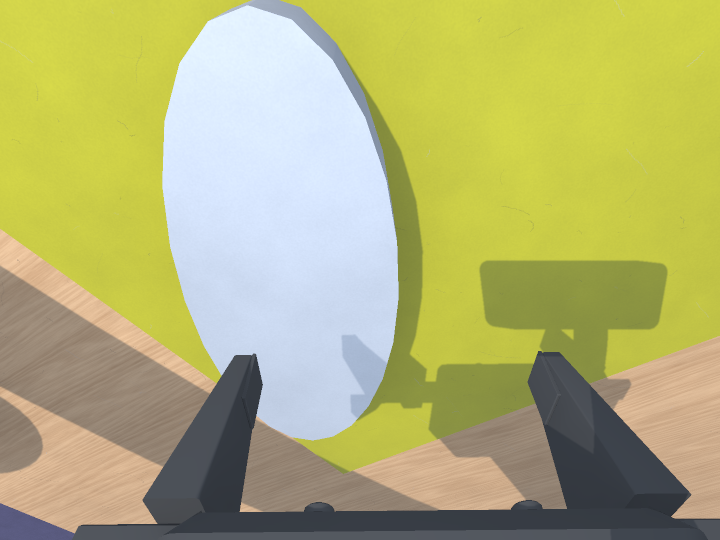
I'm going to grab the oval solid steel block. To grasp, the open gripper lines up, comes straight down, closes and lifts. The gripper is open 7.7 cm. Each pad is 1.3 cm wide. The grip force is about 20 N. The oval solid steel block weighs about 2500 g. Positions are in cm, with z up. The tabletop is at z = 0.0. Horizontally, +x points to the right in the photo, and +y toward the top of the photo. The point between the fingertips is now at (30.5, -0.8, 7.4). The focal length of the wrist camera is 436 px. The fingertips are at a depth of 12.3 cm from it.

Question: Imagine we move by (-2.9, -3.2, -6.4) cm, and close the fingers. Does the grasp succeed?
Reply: No.

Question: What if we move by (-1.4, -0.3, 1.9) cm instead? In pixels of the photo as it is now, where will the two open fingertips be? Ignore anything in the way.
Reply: (193, 436) and (499, 433)

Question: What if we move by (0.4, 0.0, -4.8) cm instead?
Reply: (294, 267) and (502, 265)

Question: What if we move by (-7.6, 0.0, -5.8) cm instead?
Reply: (90, 252) and (289, 250)
